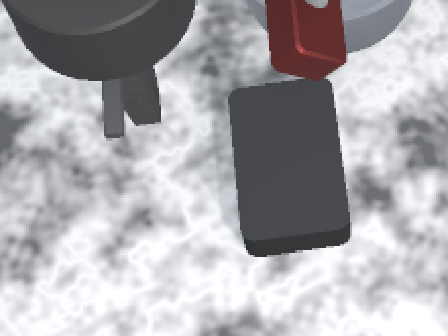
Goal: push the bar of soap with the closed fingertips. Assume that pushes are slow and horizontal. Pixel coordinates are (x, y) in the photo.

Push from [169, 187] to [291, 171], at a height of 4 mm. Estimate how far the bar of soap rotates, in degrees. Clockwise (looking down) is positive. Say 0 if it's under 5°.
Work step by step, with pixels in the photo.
In the photo, it goes mostly right.
The center of mass is at [289, 165]. Projected to the push's height, it's at [290, 171].
The push's line passes through the center of mass.
Pushing right, through the center of mass, slides it with almost no turn.
Answer: 0
